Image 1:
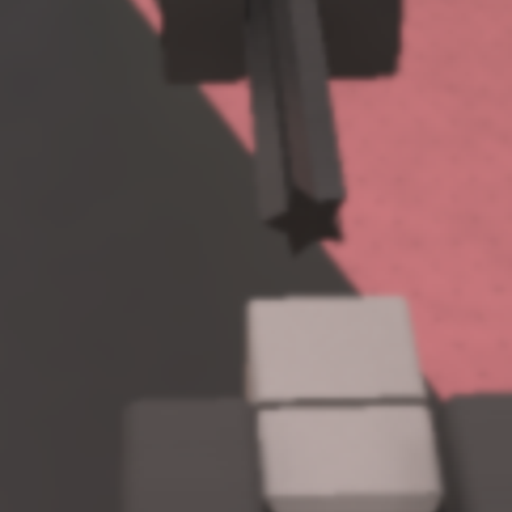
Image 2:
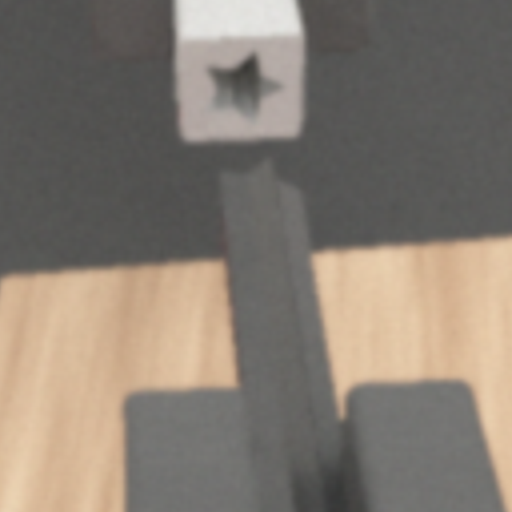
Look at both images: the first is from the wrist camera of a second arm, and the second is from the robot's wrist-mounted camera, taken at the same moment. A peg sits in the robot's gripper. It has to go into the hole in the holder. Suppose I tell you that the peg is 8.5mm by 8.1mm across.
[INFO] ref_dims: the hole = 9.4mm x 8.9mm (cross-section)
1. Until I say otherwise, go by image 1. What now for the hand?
It's lined up and straight, so guide it straight in.
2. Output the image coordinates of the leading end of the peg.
(307, 221)
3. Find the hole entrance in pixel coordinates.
(325, 358)
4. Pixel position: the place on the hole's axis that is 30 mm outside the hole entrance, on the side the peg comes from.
(300, 163)
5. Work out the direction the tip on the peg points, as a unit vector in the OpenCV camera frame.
[-0.01, 0.63, -0.78]
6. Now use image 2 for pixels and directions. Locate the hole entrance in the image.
(241, 88)
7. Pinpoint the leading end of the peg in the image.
(255, 192)
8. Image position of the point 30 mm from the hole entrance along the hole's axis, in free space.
(264, 252)
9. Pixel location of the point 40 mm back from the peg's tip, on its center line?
(295, 477)
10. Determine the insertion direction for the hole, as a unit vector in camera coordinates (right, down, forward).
[0.00, -0.62, 0.79]
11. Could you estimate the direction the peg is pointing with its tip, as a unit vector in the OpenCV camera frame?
[0.00, -0.62, 0.79]
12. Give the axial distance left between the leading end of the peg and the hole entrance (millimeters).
20.0 mm
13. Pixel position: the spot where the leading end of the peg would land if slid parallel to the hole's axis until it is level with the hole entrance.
(241, 88)
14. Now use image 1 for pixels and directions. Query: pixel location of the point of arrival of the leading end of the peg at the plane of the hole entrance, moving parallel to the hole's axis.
(325, 358)
